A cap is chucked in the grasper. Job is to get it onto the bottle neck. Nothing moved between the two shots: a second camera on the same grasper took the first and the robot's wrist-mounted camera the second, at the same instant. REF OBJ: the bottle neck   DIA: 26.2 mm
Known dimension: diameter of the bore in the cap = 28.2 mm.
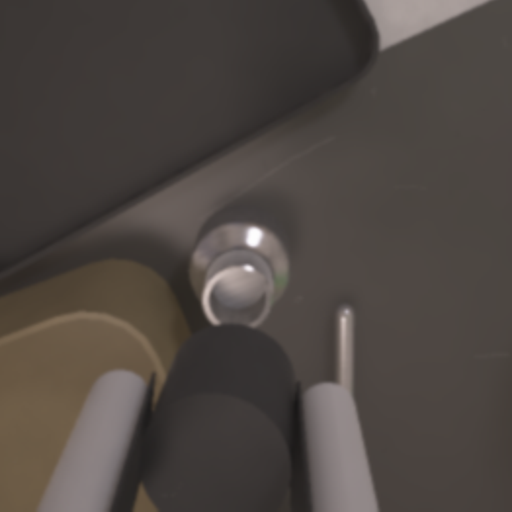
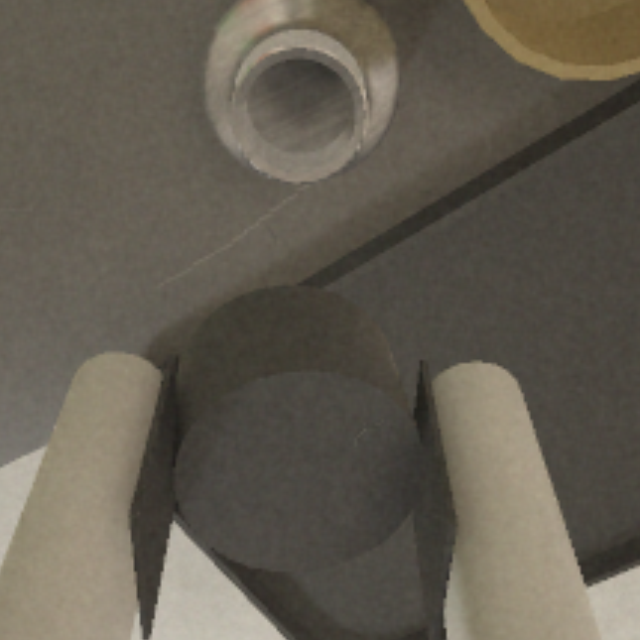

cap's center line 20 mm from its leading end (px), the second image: (298, 465)
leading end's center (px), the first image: (232, 382)
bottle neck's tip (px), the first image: (237, 299)
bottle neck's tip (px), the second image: (299, 117)
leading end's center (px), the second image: (286, 383)
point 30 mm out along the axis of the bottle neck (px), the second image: (296, 173)

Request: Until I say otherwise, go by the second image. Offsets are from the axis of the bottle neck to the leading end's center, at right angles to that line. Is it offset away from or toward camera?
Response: Away

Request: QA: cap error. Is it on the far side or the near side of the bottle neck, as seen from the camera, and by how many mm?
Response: Far side, 18.4 mm
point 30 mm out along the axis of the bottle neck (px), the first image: (232, 355)
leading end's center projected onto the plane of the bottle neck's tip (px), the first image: (243, 252)

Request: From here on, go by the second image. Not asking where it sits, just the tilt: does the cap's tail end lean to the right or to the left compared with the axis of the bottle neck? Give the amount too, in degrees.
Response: right, 6 degrees

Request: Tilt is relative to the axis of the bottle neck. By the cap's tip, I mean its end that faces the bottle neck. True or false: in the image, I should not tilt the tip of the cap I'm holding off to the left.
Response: True
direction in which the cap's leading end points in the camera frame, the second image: [-0.08, -0.57, 0.82]
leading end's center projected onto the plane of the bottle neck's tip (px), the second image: (294, 210)
